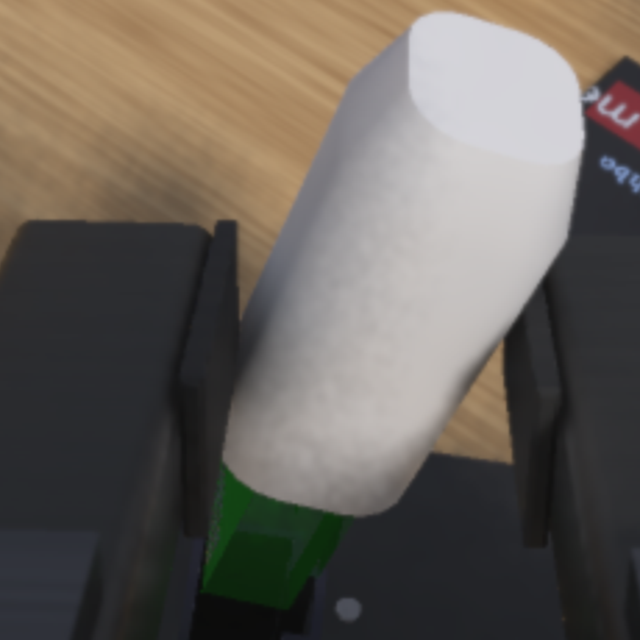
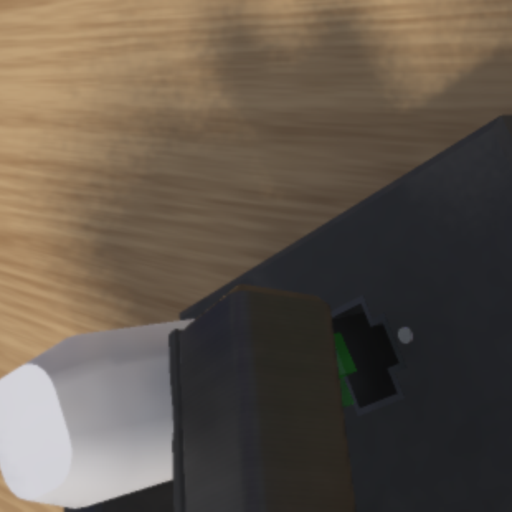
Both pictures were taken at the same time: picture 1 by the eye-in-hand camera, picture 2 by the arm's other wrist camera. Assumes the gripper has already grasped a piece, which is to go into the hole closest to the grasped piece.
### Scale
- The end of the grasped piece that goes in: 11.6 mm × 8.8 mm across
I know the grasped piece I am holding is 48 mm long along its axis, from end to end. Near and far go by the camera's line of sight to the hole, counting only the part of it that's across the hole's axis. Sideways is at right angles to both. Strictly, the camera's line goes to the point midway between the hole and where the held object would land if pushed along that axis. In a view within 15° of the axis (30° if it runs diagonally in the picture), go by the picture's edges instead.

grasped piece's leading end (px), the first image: [250, 536]
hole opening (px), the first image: [241, 595]
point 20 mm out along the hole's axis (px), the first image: [270, 443]
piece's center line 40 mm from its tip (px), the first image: [444, 180]
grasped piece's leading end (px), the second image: [316, 367]
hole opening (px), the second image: [360, 355]
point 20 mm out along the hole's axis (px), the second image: [250, 384]
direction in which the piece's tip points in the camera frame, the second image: [0.68, 0.07, 0.73]
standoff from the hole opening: 8 mm
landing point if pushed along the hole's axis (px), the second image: [359, 356]
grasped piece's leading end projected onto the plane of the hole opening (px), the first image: [239, 595]
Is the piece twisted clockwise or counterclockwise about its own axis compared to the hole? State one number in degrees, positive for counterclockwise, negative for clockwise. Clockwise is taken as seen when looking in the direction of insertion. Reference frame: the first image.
2
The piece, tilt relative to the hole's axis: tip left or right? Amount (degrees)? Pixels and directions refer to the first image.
left, 11 degrees
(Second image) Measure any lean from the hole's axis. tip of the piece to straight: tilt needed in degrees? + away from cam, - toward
-11°
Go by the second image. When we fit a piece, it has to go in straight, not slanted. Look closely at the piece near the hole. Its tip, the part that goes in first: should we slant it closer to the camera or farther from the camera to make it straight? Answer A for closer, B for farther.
A
